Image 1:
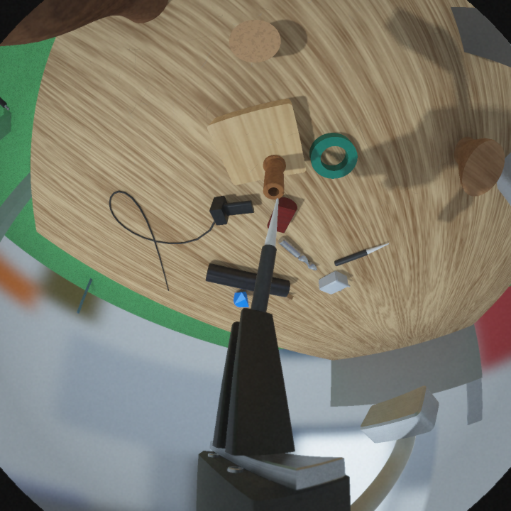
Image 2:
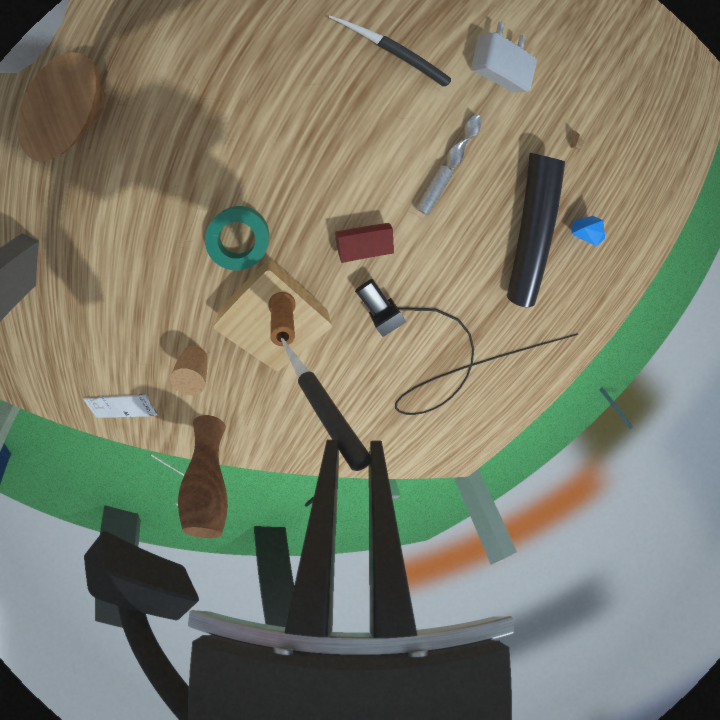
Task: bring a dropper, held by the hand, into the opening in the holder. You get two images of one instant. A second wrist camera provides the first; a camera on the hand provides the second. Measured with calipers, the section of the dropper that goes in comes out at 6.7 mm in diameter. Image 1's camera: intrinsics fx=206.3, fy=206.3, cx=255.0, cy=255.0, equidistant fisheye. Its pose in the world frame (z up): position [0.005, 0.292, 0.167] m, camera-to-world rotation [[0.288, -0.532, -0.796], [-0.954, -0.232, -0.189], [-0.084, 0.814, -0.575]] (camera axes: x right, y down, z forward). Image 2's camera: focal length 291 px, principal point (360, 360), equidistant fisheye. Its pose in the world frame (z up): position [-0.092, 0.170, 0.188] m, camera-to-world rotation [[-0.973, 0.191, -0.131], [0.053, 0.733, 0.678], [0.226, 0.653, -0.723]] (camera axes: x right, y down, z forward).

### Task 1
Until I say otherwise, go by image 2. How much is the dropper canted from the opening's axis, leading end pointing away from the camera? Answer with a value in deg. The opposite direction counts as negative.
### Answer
+3
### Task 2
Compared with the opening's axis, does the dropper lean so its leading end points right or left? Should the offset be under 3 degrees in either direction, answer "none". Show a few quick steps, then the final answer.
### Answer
Leading end at (282, 339)
50 mm back along its center line: (321, 402)
If it were straight, that would be at (286, 412)
The difference has a component of 36.0 px right
At about 2.41 px/mm, that's 36.0 / 2.41 = 14.9 mm
Its back end leans asin(14.9 / 50) = 17° that way, so its leading end points left
=> left
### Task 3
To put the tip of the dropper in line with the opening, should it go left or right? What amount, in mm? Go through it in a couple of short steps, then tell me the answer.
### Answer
Leading end at (282, 339), opening at (282, 336)
Gap along the axis ≈ 5.9 mm
Pushed straight in, it lands at (282, 332)
Its miss has a component of 0.6 px left
Scale that way ≈ 1.79 px/mm
Offset = 0.6 / 1.79 = 0.3 mm
=> right, 0.3 mm
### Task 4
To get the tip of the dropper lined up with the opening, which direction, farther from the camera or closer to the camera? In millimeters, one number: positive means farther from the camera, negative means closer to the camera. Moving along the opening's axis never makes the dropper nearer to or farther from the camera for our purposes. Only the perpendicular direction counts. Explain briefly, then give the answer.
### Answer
Image 2: leading end at (282, 339), opening at (282, 336)
Image 1: leading end at (277, 199), opening at (273, 191)
Let g be the gap along the axis, d the offset away from image 2's camera, and s the offset to the right in image 2
s ≈ -0.3 mm
In image 2 it looks 1.1 mm out along the axis: 0.59 g + 0.81 d = 1.1
In image 1 it looks 4.5 mm out along the axis: 0.6 g - 0.4 d + 0.69 s = 4.5
Solving: g = 5.9 mm, d = -2.9 mm
=> +2.9
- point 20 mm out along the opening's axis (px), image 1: (272, 212)
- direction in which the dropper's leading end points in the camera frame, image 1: [0.18, -0.93, 0.31]
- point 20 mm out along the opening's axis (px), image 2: (283, 360)
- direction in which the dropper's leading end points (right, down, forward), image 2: [-0.51, -0.58, 0.64]
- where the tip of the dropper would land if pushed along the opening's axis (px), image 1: (277, 193)
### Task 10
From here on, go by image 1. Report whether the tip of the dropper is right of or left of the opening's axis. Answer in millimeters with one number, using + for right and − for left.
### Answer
+2.7
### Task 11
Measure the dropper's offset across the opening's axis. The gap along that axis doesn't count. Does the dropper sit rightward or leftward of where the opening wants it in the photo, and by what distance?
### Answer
Rightward, 2.7 mm
